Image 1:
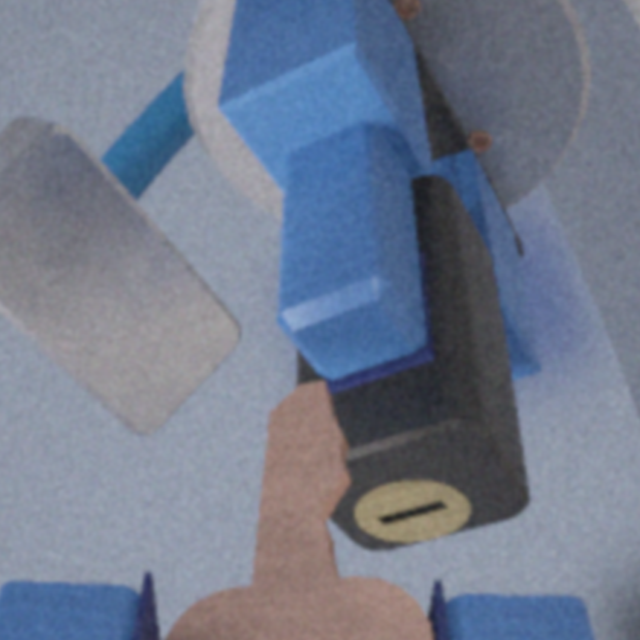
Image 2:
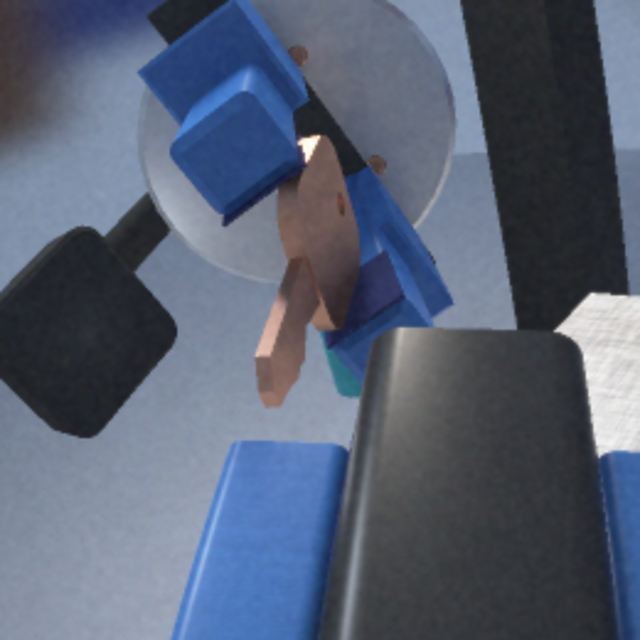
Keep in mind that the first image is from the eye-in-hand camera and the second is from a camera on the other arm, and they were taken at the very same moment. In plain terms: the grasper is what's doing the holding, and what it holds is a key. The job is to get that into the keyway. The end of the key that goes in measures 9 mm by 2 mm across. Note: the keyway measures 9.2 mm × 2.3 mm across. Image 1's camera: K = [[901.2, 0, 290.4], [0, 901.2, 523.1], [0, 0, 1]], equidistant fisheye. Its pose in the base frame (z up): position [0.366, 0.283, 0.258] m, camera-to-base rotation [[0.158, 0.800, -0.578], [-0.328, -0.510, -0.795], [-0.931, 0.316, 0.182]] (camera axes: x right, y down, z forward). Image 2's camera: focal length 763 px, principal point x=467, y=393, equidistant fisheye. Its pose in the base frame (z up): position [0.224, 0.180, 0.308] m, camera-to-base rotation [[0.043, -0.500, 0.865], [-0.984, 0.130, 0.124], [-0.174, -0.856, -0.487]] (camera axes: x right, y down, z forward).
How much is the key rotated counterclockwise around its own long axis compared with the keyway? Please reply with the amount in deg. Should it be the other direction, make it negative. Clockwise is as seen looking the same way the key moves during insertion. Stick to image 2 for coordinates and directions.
-9.8
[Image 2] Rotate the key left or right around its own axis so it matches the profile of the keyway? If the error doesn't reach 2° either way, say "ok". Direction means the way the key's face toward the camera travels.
Right
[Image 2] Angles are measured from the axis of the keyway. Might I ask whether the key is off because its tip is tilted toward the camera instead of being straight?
No
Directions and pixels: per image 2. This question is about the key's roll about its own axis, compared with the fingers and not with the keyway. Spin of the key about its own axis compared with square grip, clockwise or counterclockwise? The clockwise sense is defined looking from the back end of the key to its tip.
Counterclockwise
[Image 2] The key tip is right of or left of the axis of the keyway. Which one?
Left
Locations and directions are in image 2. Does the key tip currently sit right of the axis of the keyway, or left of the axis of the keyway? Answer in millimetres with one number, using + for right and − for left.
-27.5
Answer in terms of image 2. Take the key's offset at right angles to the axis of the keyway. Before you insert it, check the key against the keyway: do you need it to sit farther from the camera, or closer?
Closer
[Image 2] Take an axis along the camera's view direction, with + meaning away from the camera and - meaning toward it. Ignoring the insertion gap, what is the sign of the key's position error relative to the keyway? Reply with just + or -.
+
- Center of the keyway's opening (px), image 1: x=412, y=512
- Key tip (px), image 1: x=314, y=388
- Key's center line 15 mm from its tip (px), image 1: x=305, y=511
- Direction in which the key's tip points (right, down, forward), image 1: [0.08, -0.88, 0.48]
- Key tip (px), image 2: x=269, y=399
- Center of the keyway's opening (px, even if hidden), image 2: x=504, y=400
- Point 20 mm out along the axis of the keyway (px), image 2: x=502, y=302
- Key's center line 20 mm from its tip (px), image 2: x=301, y=296
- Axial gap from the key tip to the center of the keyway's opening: 0.3 mm
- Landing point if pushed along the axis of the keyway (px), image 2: x=269, y=401
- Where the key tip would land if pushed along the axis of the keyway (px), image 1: x=315, y=386
